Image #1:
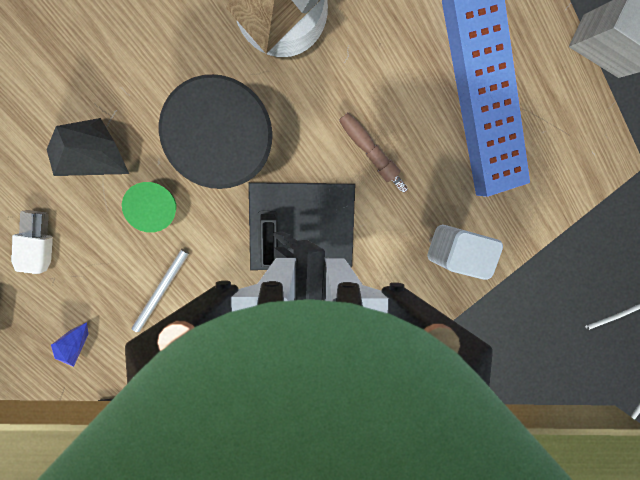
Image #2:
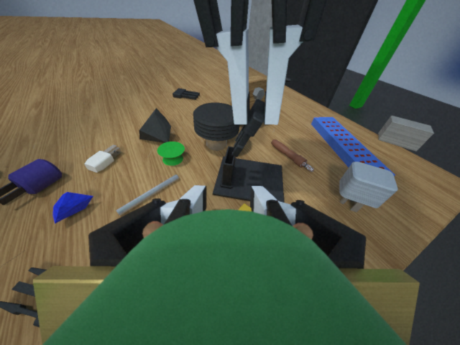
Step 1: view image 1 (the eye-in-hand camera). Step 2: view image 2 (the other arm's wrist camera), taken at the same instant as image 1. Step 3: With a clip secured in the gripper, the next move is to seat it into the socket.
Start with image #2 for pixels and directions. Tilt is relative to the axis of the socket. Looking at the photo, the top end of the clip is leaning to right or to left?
right
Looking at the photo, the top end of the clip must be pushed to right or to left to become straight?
left
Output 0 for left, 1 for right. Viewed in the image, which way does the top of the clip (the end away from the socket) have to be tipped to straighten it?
0
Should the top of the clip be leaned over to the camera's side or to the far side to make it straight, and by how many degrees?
To the far side, 7 degrees.
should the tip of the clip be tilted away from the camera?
no
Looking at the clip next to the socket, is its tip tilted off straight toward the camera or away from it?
Its tip is tilted off away from the camera.
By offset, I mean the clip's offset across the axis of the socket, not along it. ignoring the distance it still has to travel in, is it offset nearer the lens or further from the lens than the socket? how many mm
nearer the lens, 2.3 mm
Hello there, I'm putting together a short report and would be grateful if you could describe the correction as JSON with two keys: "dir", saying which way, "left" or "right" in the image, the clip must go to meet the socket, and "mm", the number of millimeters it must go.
{"dir": "left", "mm": 5.1}
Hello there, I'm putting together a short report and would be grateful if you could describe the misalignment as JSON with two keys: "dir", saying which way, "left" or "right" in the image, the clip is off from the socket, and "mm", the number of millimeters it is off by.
{"dir": "right", "mm": 5.1}
